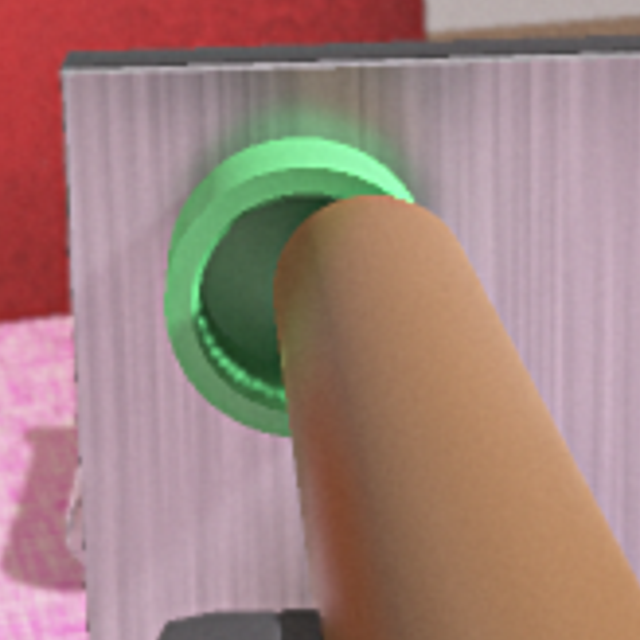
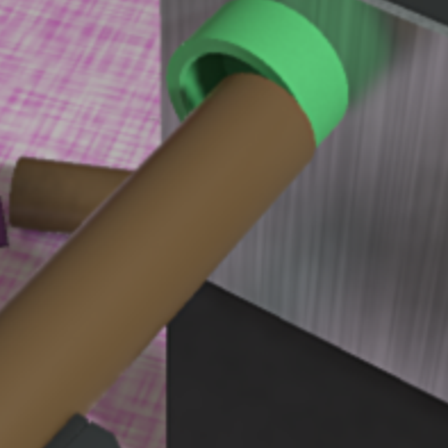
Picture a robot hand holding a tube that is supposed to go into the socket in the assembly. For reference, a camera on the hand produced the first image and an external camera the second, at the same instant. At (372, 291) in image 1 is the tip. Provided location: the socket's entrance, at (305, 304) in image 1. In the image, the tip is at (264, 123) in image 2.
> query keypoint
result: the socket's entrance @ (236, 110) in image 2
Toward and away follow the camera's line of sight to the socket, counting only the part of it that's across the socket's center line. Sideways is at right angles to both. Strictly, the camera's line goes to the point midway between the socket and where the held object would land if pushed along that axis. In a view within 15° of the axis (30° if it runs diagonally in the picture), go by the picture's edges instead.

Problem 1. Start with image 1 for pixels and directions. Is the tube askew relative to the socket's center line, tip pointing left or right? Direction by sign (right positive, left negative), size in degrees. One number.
0

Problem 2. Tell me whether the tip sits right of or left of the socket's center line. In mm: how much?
Right, 6.7 mm

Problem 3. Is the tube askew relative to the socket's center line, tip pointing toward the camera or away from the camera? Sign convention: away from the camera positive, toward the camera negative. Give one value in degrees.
0

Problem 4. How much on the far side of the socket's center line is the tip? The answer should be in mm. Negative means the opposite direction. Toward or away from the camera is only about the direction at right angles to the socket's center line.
-0.4
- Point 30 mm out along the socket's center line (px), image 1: (325, 424)
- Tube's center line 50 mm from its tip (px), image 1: (446, 525)
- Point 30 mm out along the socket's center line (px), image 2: (130, 218)
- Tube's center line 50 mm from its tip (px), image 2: (82, 319)
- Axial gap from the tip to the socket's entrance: 1.7 mm
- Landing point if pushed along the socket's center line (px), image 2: (269, 117)
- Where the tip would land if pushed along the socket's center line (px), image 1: (370, 286)

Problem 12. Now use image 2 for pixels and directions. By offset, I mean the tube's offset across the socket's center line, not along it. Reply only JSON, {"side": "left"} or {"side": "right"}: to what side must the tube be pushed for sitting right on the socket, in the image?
{"side": "left"}

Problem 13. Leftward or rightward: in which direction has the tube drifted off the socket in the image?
Rightward
